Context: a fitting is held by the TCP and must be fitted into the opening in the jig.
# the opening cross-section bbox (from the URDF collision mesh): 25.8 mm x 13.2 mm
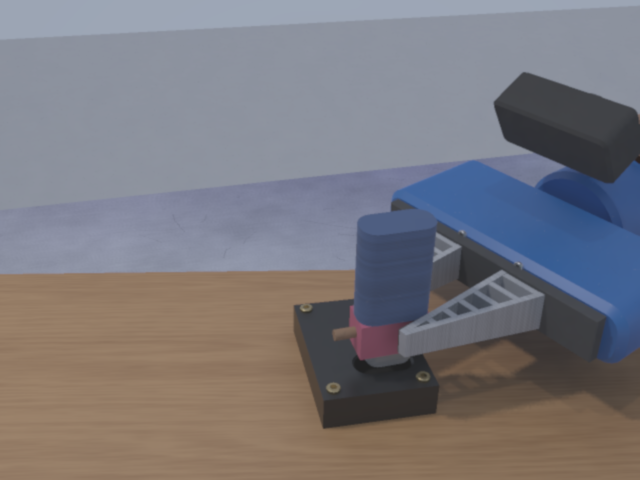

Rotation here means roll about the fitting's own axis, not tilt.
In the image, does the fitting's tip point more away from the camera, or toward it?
away

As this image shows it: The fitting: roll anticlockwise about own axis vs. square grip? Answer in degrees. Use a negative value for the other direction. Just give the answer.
-21.9

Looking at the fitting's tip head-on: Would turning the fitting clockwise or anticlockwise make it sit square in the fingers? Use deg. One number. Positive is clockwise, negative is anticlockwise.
21.9

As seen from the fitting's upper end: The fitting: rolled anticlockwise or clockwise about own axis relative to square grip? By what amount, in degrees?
clockwise, 21.9°
